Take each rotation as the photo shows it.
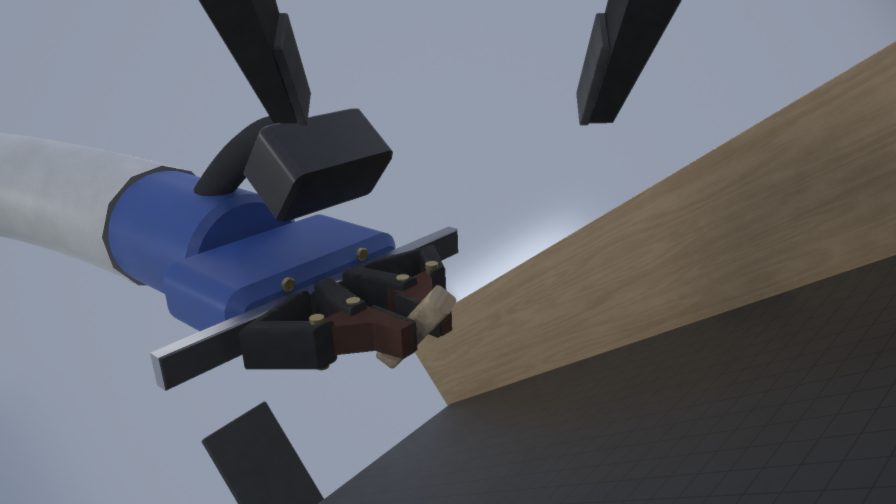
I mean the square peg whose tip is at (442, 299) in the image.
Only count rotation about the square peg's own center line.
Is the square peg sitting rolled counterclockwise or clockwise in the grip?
Counterclockwise
